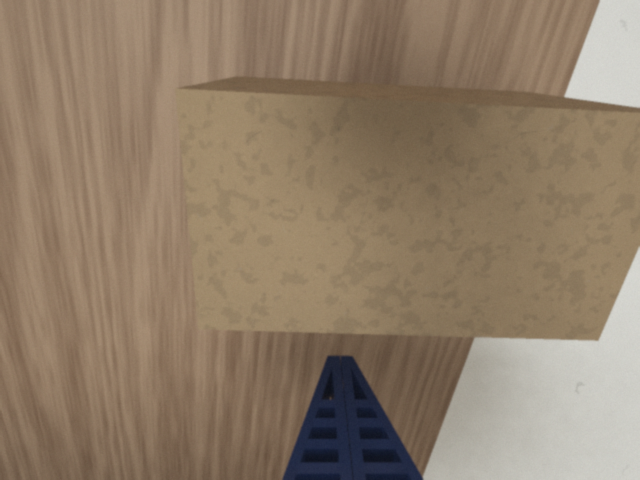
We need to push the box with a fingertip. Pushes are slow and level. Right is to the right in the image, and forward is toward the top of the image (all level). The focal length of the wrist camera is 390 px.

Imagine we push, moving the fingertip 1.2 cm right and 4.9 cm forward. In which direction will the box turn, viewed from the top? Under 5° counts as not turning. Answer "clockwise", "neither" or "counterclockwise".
neither

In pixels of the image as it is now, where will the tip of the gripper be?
[389, 224]

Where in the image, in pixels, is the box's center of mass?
[391, 189]

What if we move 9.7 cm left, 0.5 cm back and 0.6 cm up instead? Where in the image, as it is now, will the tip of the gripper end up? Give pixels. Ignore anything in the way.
[15, 401]

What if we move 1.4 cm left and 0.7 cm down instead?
[294, 355]
